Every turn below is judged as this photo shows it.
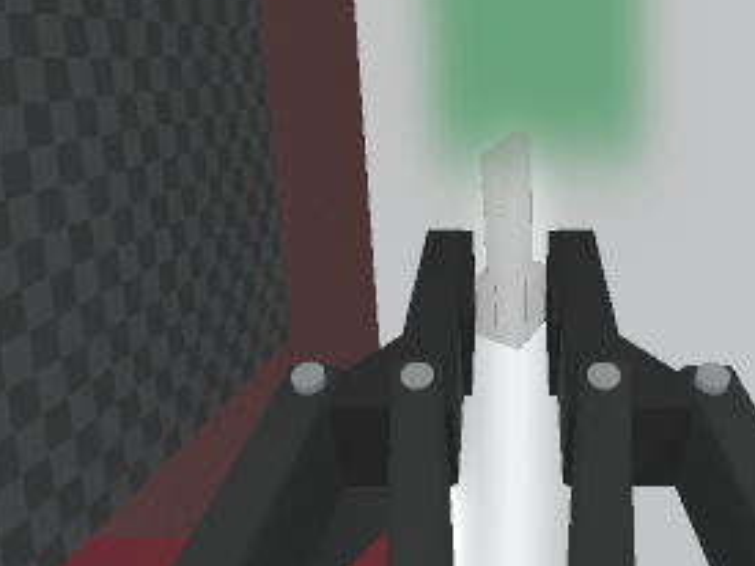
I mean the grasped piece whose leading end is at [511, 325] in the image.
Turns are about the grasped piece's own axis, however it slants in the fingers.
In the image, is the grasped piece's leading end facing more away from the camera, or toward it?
Away
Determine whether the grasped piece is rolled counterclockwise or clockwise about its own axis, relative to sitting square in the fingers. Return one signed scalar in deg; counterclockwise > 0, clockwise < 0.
-29.9
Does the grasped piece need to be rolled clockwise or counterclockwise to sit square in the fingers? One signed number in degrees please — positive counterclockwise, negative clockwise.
+29.9
